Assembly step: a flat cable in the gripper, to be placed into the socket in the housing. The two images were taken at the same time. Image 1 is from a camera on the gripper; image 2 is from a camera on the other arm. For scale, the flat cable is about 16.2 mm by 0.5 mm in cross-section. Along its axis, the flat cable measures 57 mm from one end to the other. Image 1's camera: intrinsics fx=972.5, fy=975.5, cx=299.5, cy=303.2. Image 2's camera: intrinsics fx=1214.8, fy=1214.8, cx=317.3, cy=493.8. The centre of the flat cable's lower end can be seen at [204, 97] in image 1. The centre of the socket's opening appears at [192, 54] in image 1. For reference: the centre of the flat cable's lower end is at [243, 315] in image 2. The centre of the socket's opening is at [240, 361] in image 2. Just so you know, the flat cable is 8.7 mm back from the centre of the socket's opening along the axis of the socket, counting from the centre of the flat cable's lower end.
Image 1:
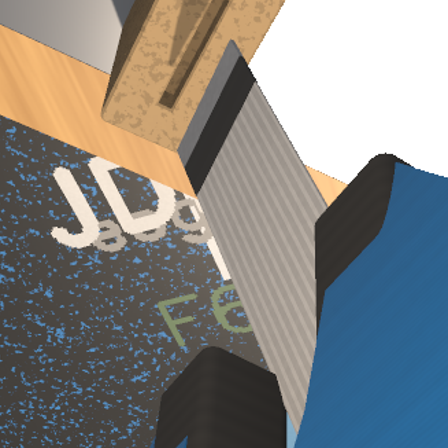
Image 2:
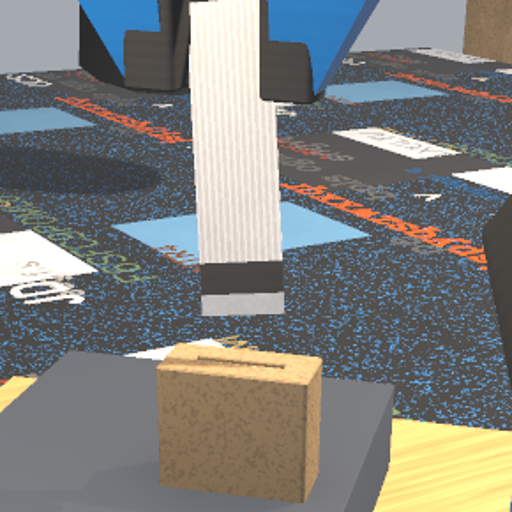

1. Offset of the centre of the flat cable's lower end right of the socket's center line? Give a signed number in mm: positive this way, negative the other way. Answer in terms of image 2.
0.6
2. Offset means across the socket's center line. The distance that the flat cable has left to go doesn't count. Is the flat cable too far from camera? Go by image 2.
Yes
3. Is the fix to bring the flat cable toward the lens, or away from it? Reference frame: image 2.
Toward the lens, 2.2 mm.
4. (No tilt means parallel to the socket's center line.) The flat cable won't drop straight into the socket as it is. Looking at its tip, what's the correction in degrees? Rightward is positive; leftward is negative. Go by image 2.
-3.0°
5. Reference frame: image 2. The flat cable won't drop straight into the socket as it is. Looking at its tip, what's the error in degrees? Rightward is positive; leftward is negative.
+3.0°
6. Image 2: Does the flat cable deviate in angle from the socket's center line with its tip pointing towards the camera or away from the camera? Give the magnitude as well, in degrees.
17.4° towards
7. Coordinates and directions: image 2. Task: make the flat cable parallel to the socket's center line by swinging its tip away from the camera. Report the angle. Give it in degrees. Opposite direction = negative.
17.4
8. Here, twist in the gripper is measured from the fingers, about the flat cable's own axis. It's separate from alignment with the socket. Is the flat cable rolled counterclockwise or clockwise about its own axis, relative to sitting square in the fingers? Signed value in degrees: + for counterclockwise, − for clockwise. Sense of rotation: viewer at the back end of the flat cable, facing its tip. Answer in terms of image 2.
5.3
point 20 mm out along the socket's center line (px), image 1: [180, 140]
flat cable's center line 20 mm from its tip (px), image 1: [250, 191]
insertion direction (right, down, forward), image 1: [-0.02, -0.67, 0.74]
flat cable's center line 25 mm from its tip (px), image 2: [236, 180]
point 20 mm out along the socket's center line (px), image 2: [240, 260]
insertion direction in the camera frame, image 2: [-0.03, 0.89, 0.46]
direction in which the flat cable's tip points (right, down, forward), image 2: [0.04, 0.98, 0.18]
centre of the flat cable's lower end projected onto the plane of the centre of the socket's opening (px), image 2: [243, 357]
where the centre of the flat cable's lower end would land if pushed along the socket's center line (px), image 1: [208, 62]
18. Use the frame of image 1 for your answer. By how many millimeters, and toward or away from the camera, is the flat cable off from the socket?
0.7 mm away from the camera.
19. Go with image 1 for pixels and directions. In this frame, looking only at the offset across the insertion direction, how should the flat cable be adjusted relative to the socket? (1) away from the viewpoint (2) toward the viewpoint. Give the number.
2
